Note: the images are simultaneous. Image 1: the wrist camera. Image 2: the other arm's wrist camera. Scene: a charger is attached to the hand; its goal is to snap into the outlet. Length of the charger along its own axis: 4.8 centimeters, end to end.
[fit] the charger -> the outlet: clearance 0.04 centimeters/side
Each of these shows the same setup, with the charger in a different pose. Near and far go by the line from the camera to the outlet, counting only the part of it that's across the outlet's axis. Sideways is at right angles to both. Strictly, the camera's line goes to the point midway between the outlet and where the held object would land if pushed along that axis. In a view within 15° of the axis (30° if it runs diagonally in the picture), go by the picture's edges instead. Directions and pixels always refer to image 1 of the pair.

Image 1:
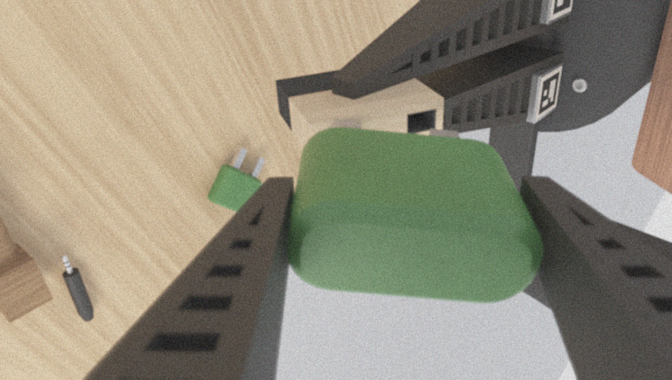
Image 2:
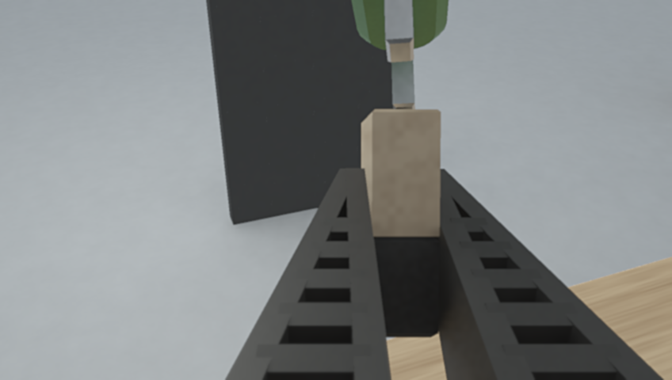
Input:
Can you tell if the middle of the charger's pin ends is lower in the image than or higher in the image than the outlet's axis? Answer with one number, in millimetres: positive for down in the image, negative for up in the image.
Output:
-2.0

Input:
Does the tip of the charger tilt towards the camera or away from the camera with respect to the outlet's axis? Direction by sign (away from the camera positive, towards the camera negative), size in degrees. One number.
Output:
14

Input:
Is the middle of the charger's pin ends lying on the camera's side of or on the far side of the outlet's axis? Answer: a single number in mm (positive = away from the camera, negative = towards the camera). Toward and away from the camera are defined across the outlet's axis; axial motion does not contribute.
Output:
0.1

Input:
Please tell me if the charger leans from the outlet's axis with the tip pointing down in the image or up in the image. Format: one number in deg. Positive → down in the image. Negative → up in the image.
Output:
-15

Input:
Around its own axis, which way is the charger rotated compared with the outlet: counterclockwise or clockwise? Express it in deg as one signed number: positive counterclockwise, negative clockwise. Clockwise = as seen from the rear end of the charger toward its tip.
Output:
-8
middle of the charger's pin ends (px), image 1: [394, 132]
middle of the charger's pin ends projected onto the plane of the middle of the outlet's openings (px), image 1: [385, 124]
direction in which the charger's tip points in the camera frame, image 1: [0.02, -0.51, 0.86]

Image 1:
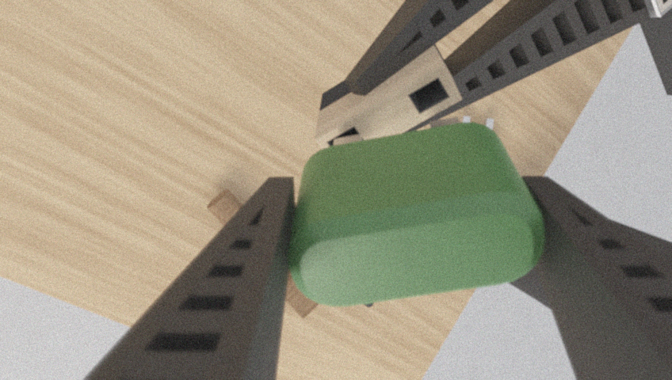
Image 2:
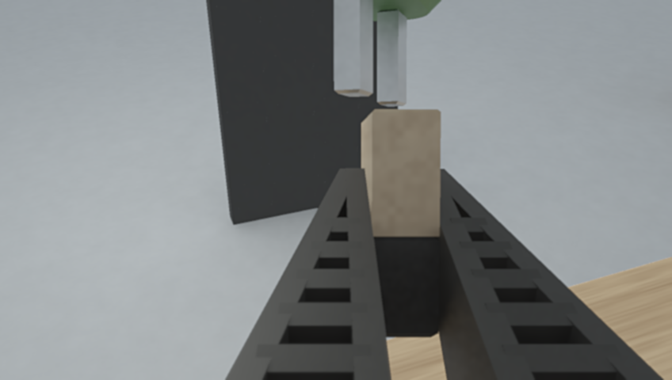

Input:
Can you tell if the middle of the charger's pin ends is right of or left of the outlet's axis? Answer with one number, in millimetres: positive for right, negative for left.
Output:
1.7

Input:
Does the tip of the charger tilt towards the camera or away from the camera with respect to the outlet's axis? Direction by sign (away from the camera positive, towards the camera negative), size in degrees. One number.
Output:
0

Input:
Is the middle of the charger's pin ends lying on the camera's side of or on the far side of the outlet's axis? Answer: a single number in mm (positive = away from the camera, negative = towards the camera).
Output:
2.9

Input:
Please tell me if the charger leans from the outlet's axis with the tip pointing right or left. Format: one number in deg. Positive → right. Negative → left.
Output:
0

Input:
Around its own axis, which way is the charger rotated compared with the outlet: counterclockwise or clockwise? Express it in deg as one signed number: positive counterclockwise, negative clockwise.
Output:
-21
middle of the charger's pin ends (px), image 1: [396, 134]
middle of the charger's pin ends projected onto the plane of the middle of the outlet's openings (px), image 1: [395, 130]
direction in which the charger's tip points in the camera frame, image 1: [0.03, -0.49, 0.87]

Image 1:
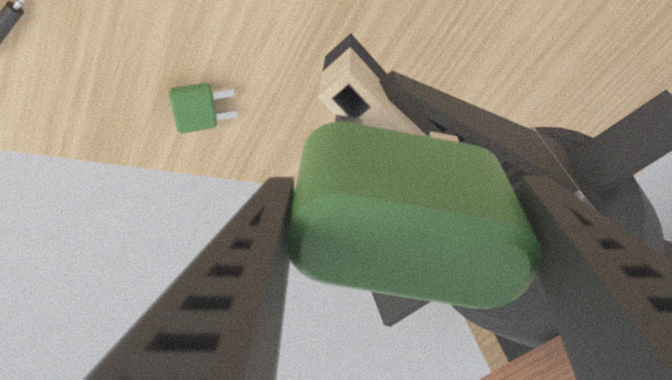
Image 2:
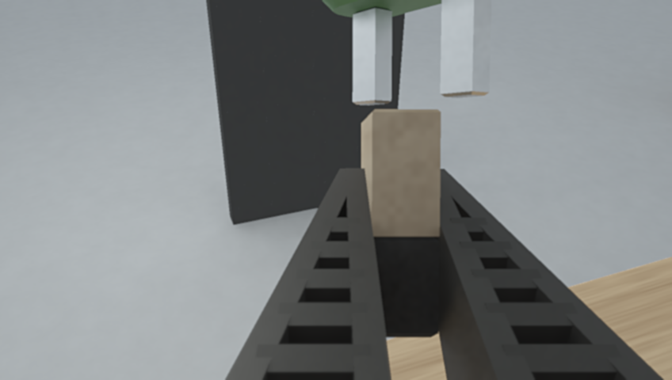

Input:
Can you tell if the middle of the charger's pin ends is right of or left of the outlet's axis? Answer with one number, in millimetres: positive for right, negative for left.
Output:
2.8

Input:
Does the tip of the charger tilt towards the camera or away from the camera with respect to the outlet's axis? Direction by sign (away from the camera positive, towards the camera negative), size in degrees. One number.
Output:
-1

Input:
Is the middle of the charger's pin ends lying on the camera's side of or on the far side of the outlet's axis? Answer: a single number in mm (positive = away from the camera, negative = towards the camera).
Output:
-1.7

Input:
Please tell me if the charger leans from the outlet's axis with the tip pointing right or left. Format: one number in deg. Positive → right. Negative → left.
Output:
0

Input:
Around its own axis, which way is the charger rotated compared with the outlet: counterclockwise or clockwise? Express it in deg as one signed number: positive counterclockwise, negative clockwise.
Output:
37
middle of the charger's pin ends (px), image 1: [394, 132]
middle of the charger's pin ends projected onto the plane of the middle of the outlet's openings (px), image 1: [393, 127]
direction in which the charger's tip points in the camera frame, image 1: [0.02, -0.51, 0.86]

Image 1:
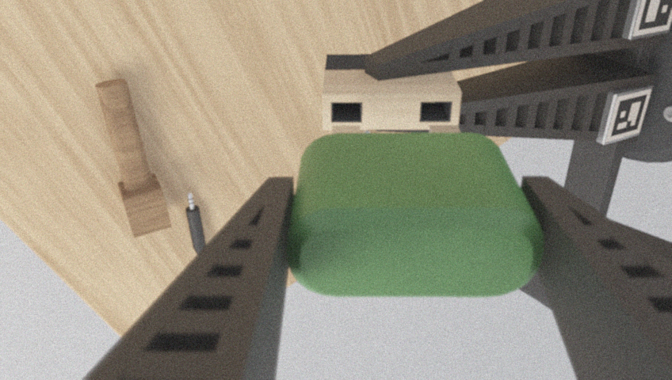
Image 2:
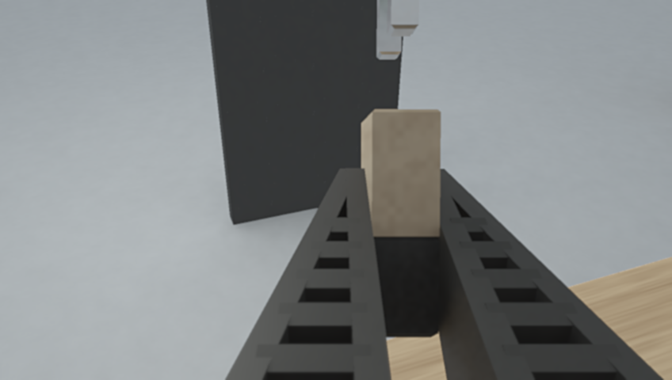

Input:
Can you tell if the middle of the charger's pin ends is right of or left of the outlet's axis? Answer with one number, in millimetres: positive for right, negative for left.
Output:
0.0

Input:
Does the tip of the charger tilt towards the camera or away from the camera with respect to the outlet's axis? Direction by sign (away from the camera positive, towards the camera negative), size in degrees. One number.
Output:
0

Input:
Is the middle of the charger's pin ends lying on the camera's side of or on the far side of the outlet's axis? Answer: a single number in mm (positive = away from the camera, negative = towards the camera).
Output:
0.0

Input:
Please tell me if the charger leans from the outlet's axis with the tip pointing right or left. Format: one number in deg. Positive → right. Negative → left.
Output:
0

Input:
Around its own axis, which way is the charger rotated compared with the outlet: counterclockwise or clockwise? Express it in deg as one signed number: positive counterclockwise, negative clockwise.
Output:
0
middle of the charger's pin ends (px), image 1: [394, 132]
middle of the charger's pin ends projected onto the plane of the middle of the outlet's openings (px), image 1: [391, 112]
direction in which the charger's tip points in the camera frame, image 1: [0.02, -0.51, 0.86]
